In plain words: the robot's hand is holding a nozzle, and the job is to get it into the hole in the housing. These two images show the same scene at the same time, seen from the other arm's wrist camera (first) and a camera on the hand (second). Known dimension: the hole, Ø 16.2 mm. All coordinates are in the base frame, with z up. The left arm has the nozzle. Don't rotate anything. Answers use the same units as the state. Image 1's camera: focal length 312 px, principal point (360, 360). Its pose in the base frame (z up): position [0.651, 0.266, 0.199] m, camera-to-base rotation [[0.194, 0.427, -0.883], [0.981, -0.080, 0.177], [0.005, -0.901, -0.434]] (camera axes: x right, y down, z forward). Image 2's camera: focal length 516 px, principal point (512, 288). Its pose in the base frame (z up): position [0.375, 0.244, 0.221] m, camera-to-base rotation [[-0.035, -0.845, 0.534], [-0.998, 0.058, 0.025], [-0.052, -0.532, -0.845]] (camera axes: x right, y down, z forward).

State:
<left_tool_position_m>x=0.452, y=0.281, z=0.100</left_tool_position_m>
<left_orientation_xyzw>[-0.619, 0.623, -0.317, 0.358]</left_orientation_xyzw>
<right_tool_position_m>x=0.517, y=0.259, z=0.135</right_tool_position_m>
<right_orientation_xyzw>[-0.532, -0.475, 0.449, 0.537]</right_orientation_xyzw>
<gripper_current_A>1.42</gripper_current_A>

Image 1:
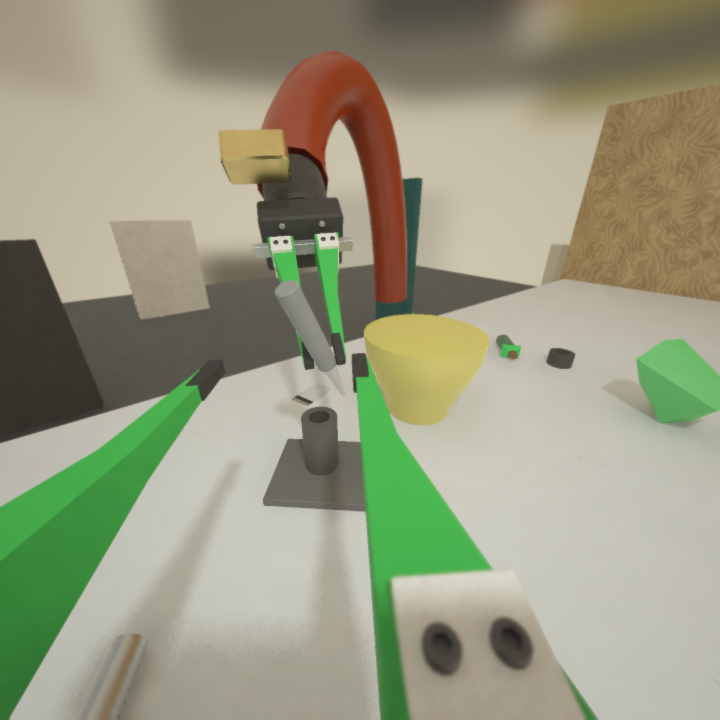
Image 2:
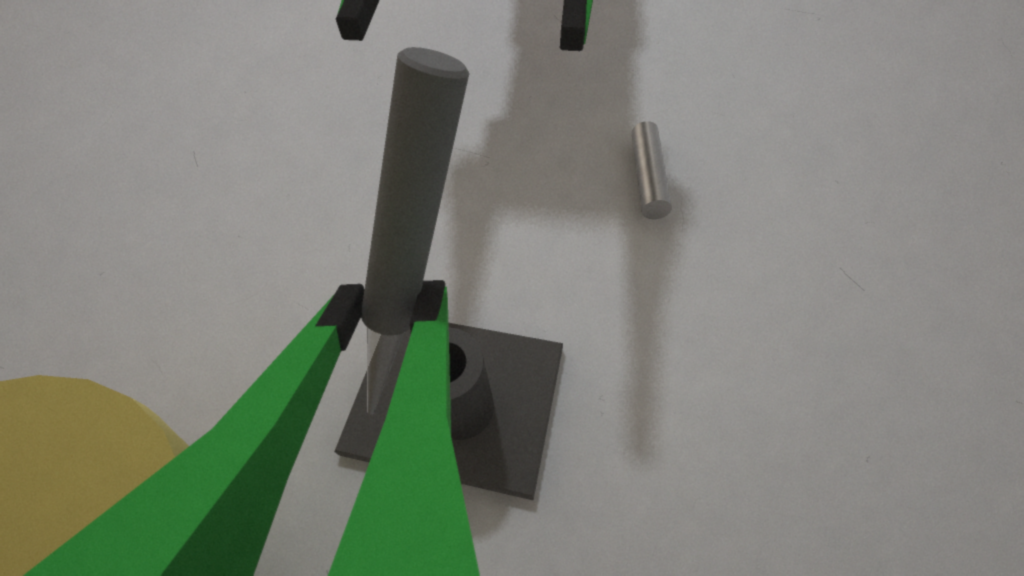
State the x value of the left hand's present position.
0.452
